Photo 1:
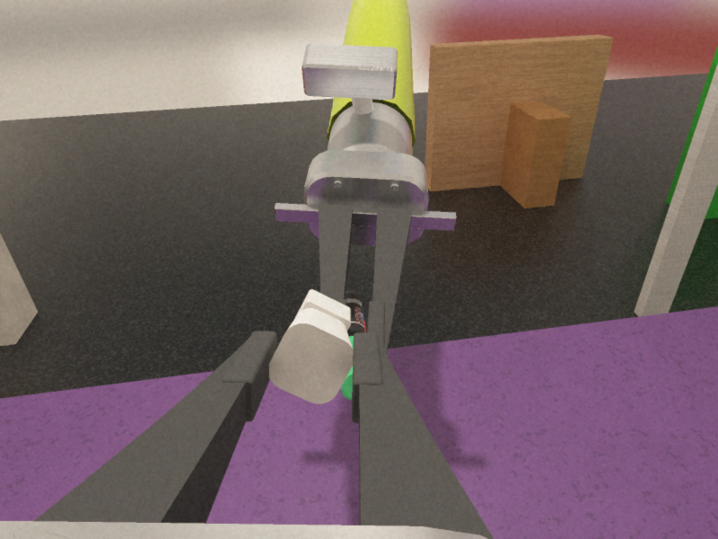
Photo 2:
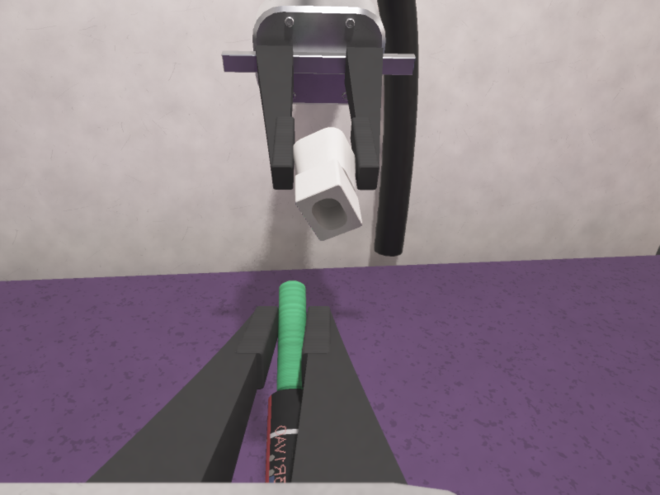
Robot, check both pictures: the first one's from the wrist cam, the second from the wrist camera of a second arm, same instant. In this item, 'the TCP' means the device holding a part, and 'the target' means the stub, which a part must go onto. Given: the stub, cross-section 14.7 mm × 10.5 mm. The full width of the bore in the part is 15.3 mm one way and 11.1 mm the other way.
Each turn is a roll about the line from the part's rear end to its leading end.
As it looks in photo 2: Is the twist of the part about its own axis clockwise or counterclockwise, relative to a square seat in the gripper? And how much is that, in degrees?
Counterclockwise, 27°
